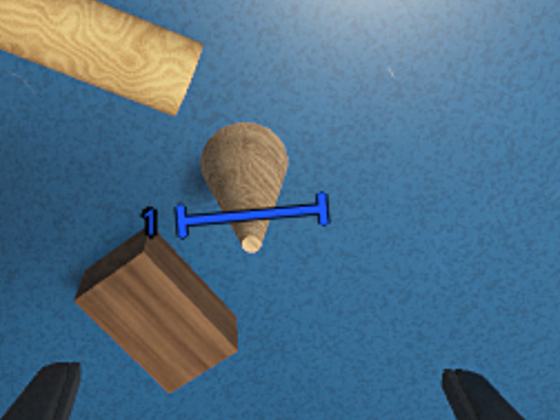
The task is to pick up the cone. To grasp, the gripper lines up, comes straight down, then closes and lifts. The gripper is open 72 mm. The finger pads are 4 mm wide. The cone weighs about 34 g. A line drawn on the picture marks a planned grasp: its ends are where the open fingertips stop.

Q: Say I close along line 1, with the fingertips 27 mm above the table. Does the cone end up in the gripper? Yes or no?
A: No
